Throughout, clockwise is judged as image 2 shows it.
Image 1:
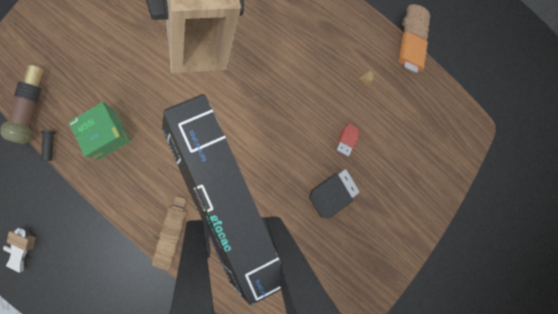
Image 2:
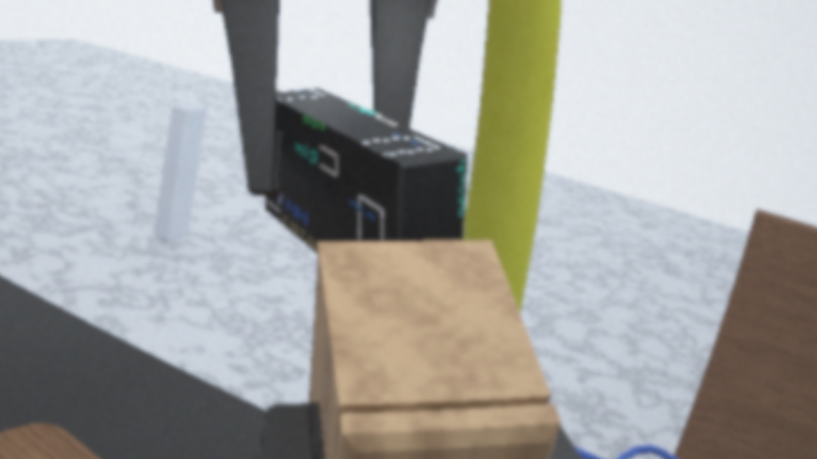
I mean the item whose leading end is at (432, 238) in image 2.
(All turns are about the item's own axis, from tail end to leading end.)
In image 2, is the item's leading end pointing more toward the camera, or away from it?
Toward
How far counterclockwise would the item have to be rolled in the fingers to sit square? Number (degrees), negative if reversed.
-1.9
